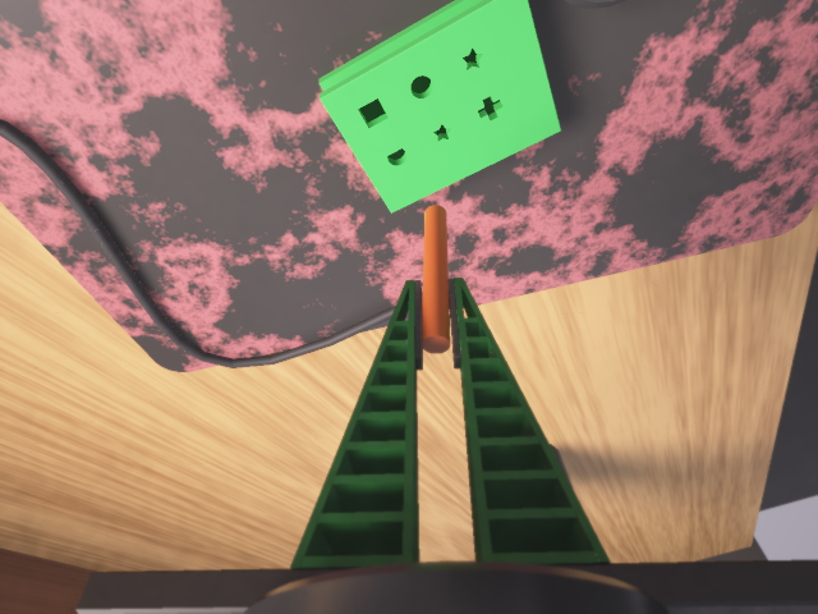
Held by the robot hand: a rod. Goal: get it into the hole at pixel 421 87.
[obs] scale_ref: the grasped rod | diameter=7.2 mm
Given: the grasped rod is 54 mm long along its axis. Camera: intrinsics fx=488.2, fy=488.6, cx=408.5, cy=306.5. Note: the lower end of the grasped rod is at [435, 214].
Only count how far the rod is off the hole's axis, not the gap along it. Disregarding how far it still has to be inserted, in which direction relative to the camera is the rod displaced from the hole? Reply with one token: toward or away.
away
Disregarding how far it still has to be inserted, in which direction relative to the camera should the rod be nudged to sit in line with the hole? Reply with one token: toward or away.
toward
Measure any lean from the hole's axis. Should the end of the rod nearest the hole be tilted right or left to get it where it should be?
left
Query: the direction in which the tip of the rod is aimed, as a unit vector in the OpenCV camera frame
[0.04, -0.73, 0.68]
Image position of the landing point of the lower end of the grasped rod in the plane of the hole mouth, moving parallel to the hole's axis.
[413, 140]
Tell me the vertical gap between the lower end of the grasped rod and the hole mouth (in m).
0.0497
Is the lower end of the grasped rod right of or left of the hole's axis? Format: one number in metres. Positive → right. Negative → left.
-0.0093
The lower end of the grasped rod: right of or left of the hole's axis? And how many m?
0.0093 m left
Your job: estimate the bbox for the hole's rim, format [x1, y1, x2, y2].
[410, 75, 432, 98]
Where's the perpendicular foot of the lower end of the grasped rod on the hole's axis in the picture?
[447, 155]
